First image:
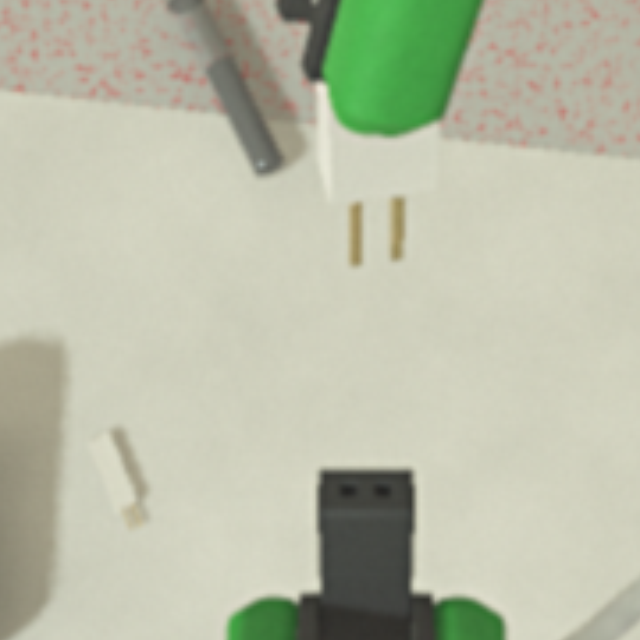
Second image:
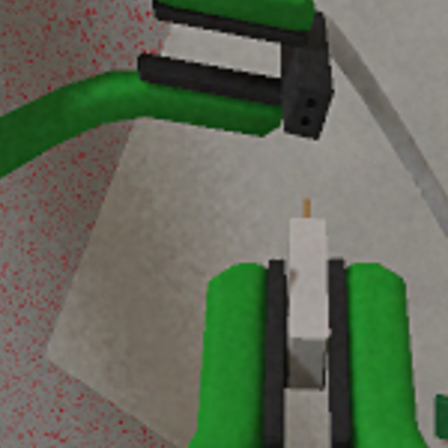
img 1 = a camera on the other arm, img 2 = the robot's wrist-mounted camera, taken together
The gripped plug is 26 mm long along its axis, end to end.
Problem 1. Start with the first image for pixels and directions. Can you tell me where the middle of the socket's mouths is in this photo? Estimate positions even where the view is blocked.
(366, 489)
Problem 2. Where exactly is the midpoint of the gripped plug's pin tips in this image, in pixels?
(375, 259)
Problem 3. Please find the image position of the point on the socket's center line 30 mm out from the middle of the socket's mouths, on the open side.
(366, 160)
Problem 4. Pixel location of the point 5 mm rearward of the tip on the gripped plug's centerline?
(376, 196)
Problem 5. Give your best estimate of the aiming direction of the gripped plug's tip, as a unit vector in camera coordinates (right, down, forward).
[-0.01, 0.65, 0.76]
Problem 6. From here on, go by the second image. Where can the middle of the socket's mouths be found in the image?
(308, 113)
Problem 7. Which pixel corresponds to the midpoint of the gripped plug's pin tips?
(306, 212)
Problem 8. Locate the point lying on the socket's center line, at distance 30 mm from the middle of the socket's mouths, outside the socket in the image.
(319, 243)
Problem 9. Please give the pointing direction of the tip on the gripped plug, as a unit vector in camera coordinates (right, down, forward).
[-0.02, -0.44, 0.90]
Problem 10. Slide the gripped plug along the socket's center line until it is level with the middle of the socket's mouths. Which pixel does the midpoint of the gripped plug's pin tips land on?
(299, 115)
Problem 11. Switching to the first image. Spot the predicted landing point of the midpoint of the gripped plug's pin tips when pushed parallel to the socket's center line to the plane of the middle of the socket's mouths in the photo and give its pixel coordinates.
(374, 499)
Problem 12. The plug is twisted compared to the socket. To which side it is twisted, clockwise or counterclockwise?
Counterclockwise
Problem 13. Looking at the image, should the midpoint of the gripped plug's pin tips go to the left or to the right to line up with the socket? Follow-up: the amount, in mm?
left, 0.6 mm
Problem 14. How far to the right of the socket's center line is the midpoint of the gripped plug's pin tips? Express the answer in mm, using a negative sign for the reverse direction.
0.6
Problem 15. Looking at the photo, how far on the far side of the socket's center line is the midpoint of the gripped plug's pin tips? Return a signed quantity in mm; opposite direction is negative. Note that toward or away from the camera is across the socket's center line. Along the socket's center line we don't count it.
-1.0
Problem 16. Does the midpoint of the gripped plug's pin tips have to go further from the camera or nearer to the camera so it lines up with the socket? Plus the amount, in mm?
further, 1.0 mm
